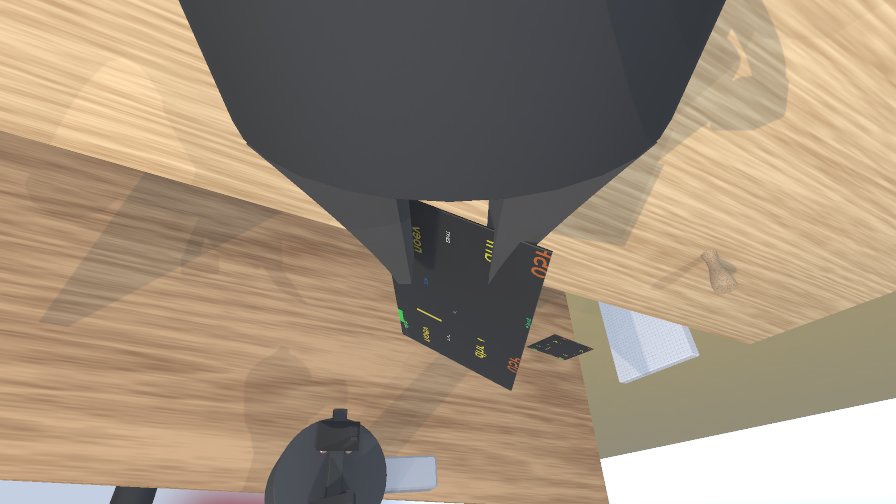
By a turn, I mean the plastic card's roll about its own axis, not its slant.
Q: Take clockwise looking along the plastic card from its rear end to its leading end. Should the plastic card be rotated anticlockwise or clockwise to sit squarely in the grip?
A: Anticlockwise

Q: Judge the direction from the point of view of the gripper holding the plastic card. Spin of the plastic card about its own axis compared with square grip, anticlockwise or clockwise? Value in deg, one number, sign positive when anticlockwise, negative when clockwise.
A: -29.3

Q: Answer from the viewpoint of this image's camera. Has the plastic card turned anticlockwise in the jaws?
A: No

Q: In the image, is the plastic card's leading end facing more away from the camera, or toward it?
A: Away
